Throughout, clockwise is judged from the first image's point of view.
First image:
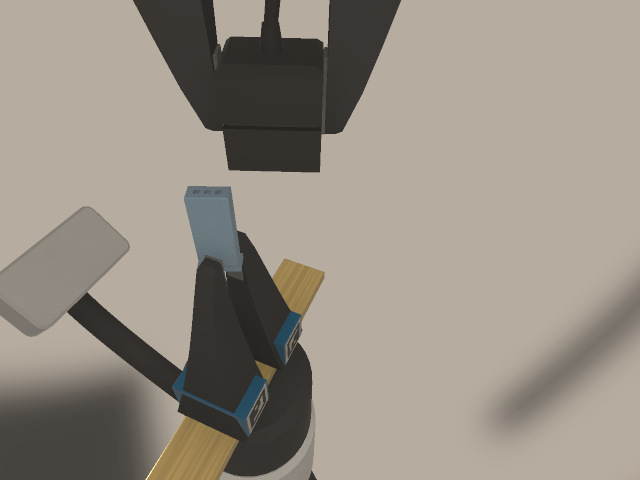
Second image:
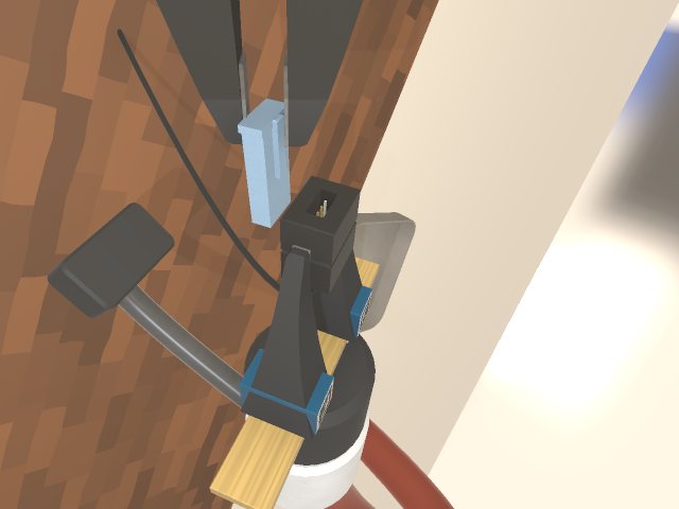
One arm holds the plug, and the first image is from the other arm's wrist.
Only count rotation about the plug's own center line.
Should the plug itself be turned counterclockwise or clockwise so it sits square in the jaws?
Clockwise

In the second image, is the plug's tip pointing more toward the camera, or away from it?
Away
